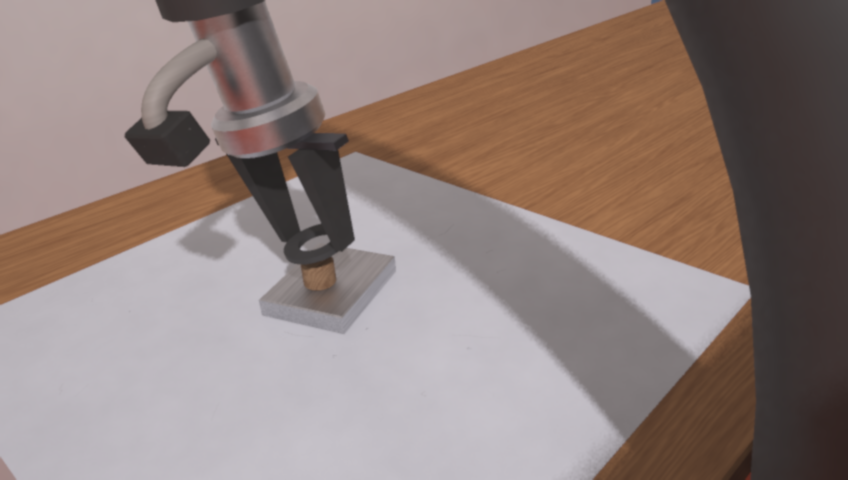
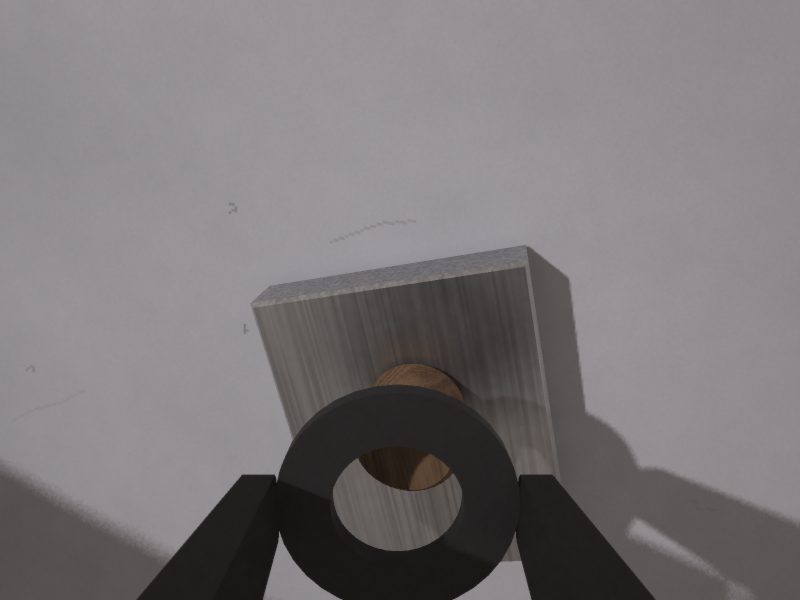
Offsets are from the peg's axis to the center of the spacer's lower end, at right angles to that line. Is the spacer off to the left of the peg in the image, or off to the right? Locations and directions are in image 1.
It's off to the right.
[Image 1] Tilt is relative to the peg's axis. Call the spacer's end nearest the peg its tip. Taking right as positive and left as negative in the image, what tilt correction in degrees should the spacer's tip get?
-11°
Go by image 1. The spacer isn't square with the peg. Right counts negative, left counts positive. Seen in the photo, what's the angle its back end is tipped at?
11°
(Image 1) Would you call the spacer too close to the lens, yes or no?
No
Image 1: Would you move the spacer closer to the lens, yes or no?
Yes
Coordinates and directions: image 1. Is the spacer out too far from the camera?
Yes
